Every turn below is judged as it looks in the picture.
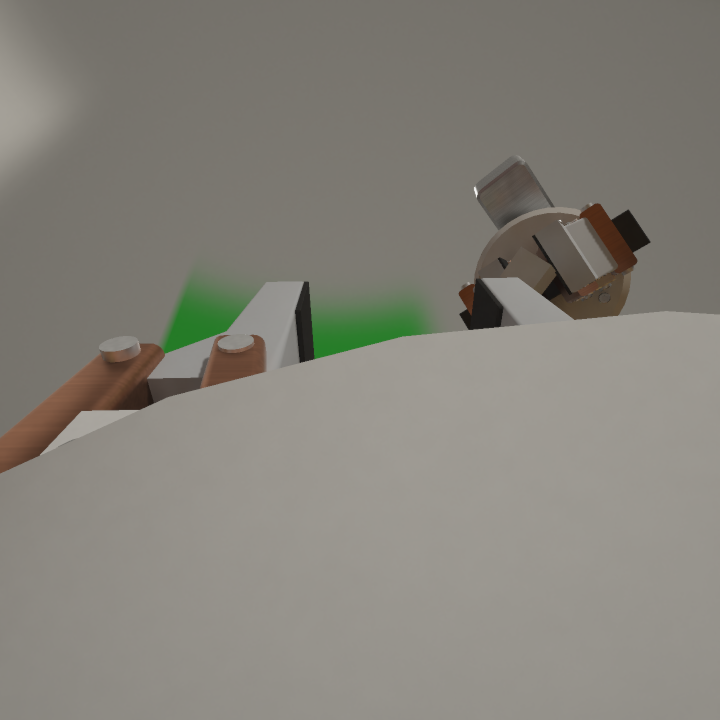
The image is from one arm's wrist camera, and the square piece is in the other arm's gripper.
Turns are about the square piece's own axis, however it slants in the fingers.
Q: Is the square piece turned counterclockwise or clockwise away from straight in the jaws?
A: Counterclockwise
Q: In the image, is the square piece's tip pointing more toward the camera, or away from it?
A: Toward
